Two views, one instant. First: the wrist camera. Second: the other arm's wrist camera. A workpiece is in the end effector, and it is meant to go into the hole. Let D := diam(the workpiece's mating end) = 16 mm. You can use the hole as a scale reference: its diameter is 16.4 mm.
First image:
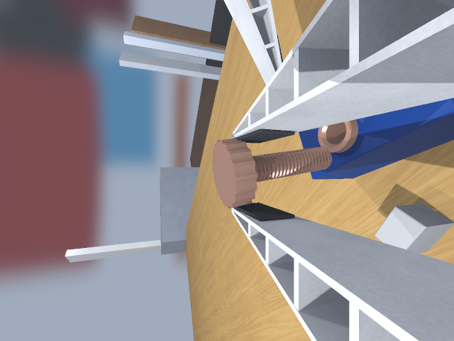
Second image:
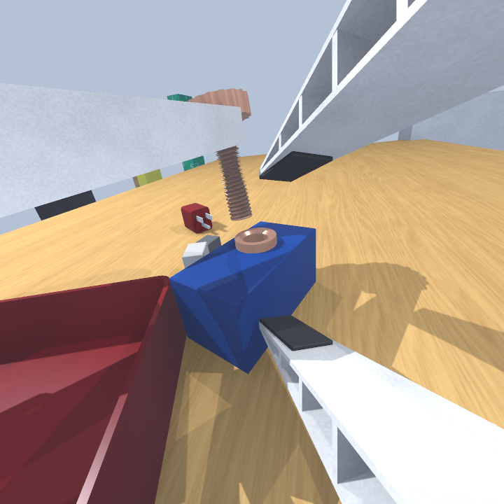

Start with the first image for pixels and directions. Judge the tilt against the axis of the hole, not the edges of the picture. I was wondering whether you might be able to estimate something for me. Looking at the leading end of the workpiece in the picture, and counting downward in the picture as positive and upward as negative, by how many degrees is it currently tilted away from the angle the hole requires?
-8°
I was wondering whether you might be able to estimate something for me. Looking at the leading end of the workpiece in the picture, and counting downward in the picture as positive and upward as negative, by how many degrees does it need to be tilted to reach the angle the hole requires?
+8°
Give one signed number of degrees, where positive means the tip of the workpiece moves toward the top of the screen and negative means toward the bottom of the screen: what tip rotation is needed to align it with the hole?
-8
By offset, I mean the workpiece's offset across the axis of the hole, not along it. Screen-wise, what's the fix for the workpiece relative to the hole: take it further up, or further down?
Take it further up on the screen.
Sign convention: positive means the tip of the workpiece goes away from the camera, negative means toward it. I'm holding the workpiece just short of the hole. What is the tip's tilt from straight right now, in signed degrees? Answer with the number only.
2
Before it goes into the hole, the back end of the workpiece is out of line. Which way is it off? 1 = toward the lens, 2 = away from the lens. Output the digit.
1
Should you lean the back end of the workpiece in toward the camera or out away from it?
away
